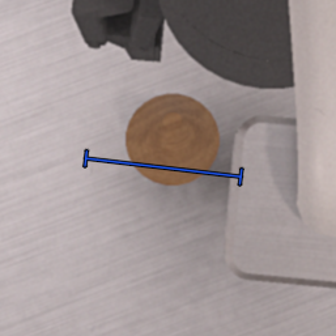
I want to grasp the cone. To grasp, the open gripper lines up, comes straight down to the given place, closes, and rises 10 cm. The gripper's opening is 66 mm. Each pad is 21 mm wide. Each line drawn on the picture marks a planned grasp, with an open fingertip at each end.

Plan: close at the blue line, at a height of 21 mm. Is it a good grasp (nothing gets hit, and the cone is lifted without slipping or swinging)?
No
